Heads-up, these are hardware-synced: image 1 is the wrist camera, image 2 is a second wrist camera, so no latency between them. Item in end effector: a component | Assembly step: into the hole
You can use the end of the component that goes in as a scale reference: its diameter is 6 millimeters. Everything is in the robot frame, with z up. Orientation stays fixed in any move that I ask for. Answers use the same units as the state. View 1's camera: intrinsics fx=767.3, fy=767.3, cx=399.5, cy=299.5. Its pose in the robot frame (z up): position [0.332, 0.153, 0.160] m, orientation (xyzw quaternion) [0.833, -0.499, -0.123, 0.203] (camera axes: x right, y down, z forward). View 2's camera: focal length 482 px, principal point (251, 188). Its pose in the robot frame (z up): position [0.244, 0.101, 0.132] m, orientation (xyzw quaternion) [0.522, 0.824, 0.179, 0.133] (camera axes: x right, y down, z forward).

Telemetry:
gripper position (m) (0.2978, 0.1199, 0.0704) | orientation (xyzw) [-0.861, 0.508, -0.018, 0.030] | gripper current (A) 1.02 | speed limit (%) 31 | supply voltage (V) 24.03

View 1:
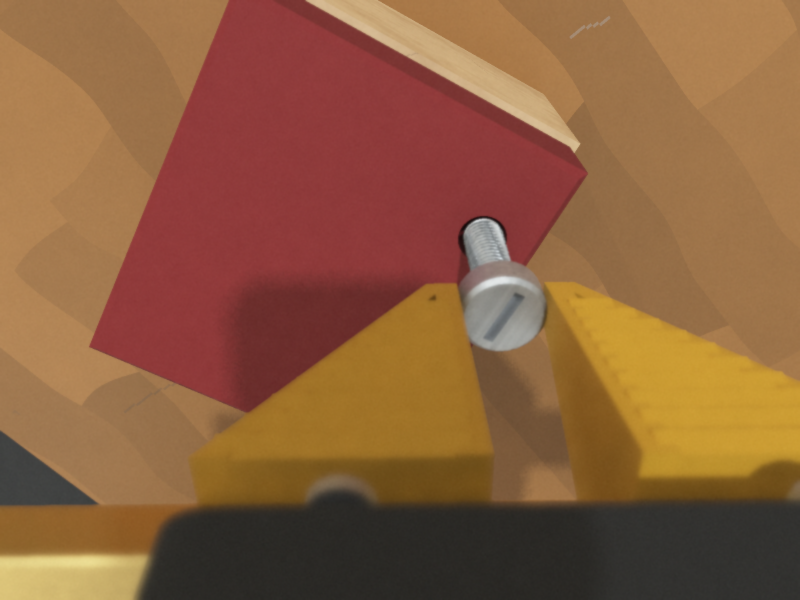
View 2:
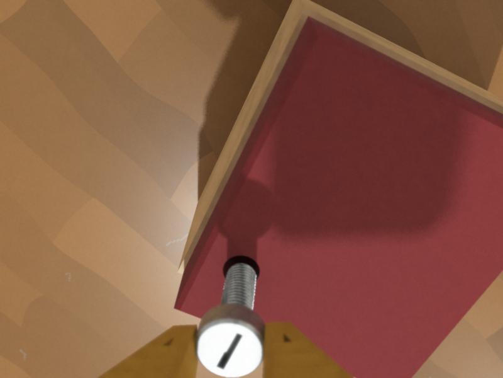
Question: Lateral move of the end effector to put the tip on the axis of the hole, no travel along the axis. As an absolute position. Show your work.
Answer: Now at (0.2978, 0.1199, 0.0704)
Move by (-0.0007, -0.0004, 0.0000)
x: 0.2978 - 0.0007 = 0.2971
y: 0.1199 - 0.0004 = 0.1195
z: 0.0704 + 0.0000 = 0.0704
Answer: (0.2971, 0.1195, 0.0704)
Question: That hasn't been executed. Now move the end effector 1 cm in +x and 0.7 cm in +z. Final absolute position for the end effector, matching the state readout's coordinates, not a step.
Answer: (0.3078, 0.1199, 0.0774)
